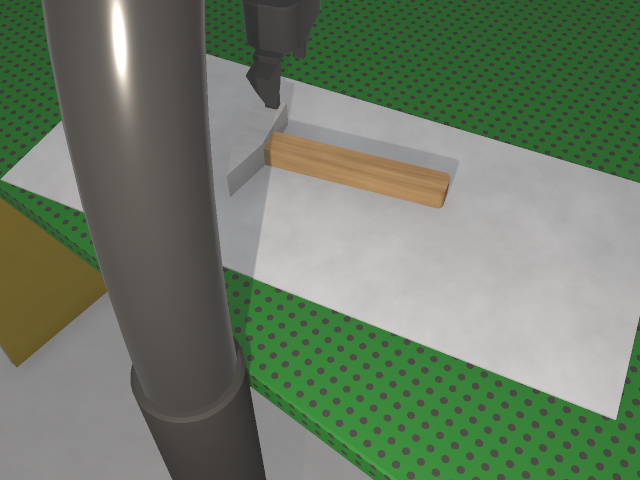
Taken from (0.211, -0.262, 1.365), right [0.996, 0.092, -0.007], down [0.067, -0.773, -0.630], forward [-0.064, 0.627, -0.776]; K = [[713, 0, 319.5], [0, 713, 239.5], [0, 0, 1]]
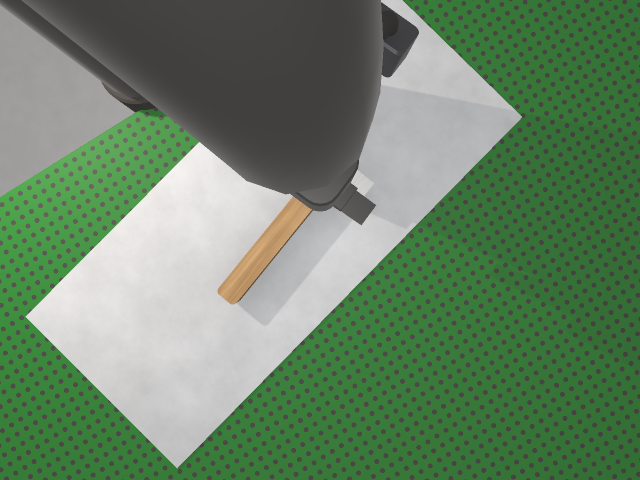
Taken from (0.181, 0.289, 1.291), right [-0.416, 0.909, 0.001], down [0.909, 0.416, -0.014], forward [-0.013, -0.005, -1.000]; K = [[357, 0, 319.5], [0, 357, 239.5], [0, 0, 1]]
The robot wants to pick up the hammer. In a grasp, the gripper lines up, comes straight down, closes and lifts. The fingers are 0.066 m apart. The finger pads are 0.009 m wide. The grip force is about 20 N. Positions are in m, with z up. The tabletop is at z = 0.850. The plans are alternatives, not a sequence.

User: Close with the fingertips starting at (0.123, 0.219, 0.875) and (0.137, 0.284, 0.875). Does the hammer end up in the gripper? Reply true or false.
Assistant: false

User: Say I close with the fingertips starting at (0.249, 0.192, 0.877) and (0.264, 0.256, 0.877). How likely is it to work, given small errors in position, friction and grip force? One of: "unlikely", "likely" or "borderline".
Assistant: unlikely
